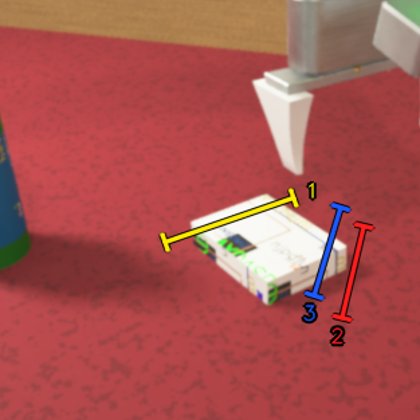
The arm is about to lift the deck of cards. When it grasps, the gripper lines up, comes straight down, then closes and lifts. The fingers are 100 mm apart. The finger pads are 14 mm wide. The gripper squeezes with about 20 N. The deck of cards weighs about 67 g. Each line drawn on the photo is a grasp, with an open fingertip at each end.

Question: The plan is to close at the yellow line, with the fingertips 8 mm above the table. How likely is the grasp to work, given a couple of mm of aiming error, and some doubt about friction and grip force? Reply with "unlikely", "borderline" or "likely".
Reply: likely
